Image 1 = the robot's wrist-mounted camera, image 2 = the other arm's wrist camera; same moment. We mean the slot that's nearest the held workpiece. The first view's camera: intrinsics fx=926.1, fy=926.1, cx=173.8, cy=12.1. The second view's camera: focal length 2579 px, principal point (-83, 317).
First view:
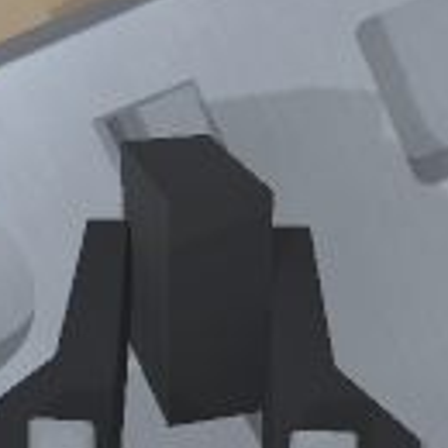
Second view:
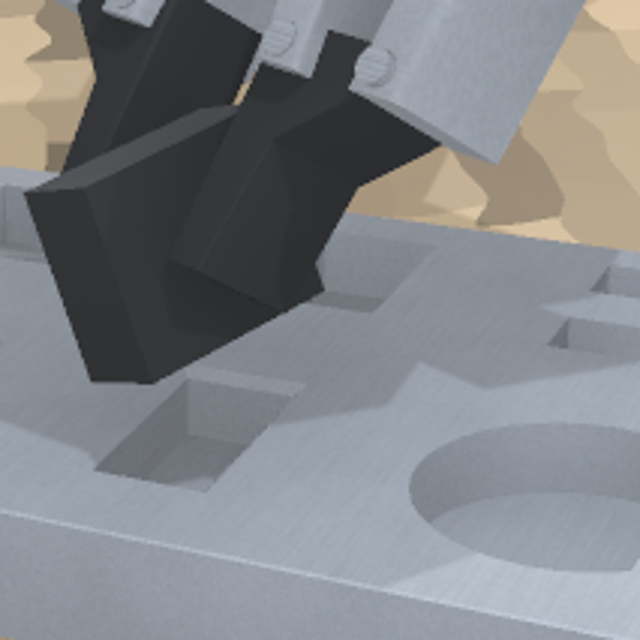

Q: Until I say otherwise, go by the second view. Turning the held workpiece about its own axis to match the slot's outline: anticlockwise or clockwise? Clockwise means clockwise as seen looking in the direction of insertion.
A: Anticlockwise
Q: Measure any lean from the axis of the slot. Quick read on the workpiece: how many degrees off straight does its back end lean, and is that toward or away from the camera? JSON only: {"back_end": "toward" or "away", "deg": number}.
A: {"back_end": "away", "deg": 9}
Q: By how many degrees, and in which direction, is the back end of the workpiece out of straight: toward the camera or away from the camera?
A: 9°, away from the camera
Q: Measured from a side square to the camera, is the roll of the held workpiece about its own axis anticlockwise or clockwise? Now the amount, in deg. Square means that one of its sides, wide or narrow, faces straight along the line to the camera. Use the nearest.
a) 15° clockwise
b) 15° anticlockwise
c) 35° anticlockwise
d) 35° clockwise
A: c
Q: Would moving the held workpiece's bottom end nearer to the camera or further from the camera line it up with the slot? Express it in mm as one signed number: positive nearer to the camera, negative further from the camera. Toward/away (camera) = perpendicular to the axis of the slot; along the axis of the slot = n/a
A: -1.7
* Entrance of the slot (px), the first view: (186, 188)
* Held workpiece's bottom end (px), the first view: (165, 231)
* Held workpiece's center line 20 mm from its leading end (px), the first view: (208, 292)
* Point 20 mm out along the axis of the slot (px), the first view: (181, 257)
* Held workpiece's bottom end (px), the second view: (208, 336)
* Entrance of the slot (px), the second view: (193, 424)
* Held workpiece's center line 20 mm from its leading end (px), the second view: (155, 184)
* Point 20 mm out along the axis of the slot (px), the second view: (190, 275)
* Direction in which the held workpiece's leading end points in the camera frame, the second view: [0.34, 0.92, 0.20]
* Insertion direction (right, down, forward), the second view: [0.06, 0.92, 0.39]
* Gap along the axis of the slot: 12.7 mm
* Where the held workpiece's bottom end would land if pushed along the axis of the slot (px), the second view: (209, 429)
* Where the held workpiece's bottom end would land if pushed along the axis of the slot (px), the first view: (169, 190)
